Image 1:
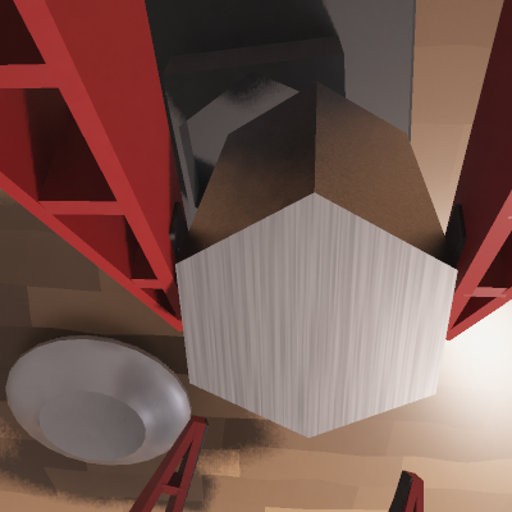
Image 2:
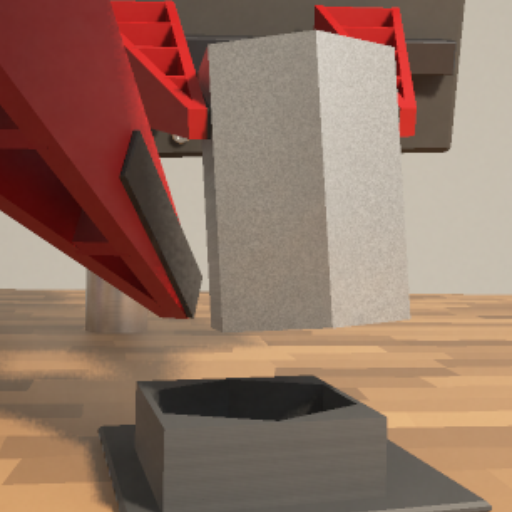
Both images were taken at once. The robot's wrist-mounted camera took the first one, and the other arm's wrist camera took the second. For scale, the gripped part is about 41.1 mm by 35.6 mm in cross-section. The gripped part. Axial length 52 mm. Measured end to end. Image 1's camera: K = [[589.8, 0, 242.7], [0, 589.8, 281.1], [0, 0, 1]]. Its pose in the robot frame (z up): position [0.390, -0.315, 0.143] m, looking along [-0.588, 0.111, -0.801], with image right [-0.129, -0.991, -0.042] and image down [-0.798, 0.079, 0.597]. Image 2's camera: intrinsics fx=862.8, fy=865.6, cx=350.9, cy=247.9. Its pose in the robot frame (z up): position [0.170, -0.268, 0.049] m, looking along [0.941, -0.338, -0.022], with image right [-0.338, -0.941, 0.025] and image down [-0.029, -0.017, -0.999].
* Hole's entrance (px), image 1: (263, 161)
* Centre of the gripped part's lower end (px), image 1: (314, 181)
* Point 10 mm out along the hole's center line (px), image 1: (262, 181)
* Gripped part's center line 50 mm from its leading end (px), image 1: (311, 322)
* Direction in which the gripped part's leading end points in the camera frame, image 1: [0.11, -0.54, 0.84]
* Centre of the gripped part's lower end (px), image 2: (307, 323)
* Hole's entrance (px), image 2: (251, 397)
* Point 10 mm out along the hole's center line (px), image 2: (252, 345)
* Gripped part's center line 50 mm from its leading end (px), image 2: (293, 70)
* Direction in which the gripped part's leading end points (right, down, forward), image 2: [0.06, 1.00, -0.03]
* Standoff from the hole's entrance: 13.9 mm
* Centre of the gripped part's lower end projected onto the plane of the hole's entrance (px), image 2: (306, 394)
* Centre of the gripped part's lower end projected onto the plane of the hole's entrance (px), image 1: (311, 153)

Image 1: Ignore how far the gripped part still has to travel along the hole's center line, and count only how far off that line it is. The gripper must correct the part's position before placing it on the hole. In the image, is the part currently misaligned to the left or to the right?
To the right

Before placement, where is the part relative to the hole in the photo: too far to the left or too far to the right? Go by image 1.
It's too far to the right.

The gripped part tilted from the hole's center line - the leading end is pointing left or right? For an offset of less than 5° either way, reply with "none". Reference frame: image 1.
none

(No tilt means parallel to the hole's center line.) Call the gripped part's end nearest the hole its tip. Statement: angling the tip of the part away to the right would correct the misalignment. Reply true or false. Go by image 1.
false

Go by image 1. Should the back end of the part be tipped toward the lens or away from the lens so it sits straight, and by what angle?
Away from the lens, 4°

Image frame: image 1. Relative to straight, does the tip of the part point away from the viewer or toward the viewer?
away

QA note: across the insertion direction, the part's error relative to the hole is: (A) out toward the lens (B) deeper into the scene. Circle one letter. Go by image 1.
A

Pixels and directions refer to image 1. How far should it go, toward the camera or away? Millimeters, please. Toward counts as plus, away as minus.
-1.2 mm

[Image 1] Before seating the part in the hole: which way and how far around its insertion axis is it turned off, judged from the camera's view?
clockwise 5°

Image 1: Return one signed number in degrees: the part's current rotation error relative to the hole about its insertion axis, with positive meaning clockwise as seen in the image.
5

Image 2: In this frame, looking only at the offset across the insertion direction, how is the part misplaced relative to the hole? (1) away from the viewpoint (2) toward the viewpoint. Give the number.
1
